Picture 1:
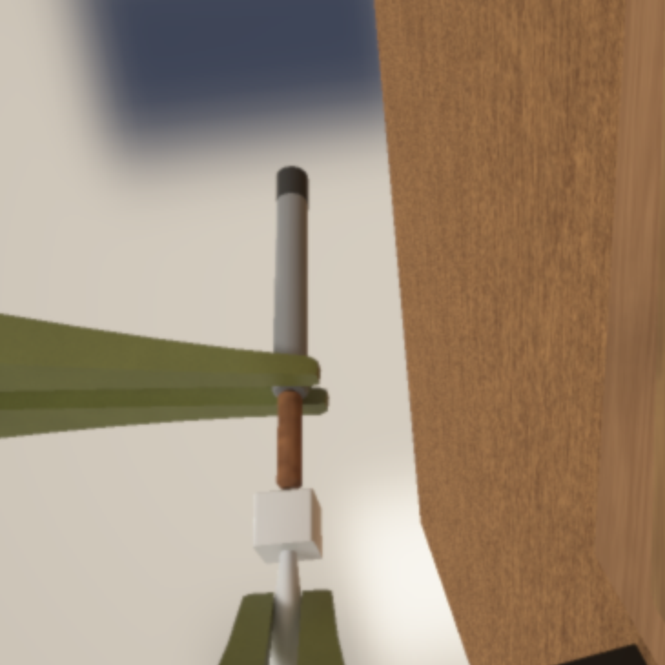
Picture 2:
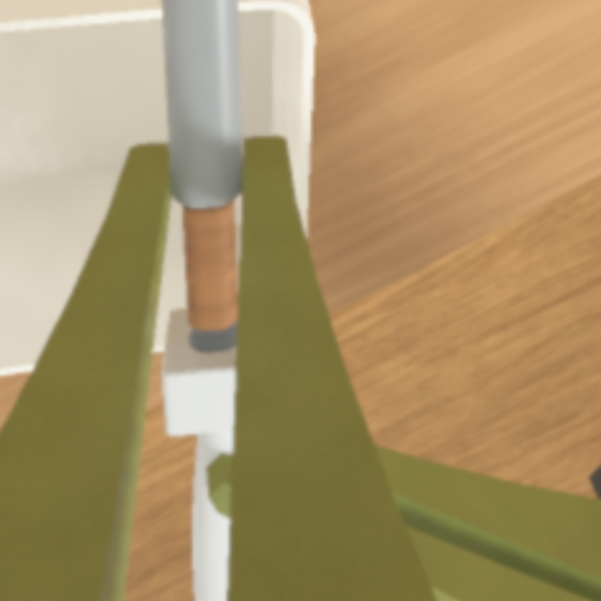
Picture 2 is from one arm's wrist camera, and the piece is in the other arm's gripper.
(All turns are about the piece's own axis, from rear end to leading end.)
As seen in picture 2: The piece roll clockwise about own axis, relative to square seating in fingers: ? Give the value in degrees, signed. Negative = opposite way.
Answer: +7
